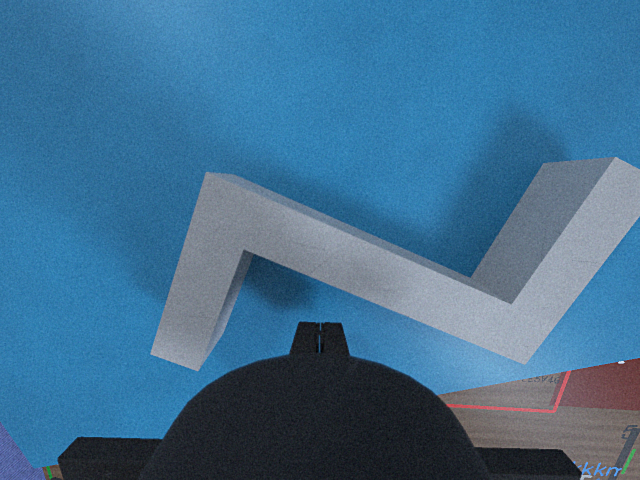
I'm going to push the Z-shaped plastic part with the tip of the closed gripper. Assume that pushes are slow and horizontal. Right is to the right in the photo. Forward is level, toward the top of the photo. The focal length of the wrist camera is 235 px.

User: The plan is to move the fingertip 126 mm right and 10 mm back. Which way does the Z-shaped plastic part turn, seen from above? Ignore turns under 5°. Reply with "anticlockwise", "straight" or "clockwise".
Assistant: straight
